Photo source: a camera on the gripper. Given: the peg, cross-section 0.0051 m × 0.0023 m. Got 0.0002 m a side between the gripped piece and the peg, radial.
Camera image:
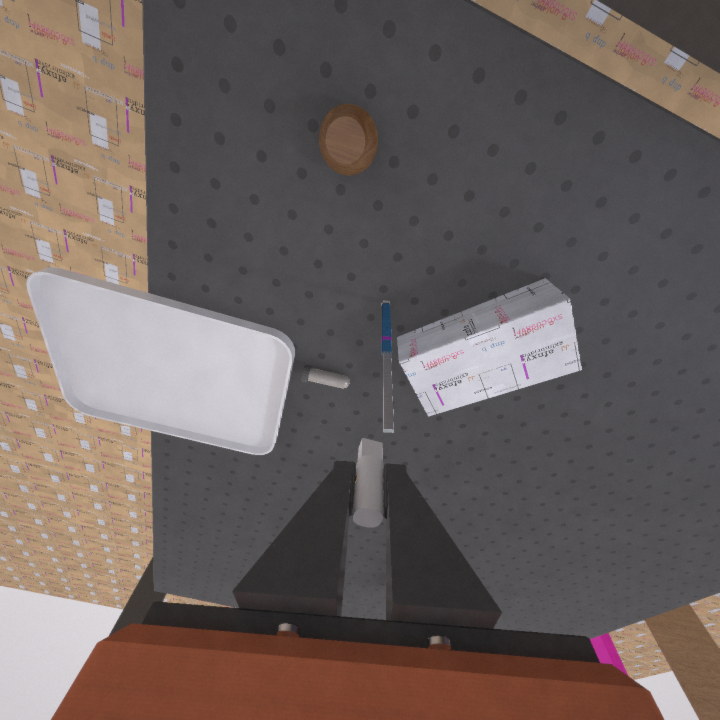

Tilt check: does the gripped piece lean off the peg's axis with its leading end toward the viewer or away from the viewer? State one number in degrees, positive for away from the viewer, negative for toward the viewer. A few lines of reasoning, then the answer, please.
Leading end at (370, 445)
30 mm back along its center line: (368, 506)
If it were straight, that would be at (367, 512)
The difference has a component of 5.7 px toward the viewer
At about 1.56 px/mm, that's 5.7 / 1.56 = 3.7 mm
Its back end leans asin(3.7 / 30) = 7° that way, so its leading end points away from the viewer
Final answer: +7

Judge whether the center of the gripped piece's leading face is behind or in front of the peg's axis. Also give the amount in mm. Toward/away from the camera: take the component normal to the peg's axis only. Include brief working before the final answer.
Leading end at (370, 445), peg at (388, 430)
Gap along the axis ≈ 10.6 mm
Pushed straight on, it lands at (371, 426)
Its miss has a component of 3.4 px toward the viewer
Scale that way ≈ 1.5 px/mm
Offset = 3.4 / 1.5 = 2.3 mm
Final answer: in front, 2.3 mm

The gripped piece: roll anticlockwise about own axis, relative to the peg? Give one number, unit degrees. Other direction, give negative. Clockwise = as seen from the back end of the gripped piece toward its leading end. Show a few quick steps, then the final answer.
Across its leading end, its midline runs from (360, 442) to (380, 447)
Matched to the peg, that would run from (360, 444) to (381, 445)
So it's rolled about 15° clockwise
Final answer: -15

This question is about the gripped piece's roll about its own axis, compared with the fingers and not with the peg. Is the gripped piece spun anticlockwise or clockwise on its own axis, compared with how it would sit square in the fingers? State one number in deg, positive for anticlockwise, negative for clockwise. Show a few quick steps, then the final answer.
Across its leading end, its midline runs from (360, 442) to (380, 447)
Square in the fingers, that would run from (360, 444) to (381, 445)
So it's rolled about 15° clockwise
Final answer: -15

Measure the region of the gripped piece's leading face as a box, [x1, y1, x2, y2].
[358, 437, 382, 453]

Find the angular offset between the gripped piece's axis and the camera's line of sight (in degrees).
43°

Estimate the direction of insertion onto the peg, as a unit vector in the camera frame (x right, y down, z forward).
[0.06, -0.56, 0.83]

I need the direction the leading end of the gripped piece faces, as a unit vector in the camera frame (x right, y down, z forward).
[0.06, -0.45, 0.89]
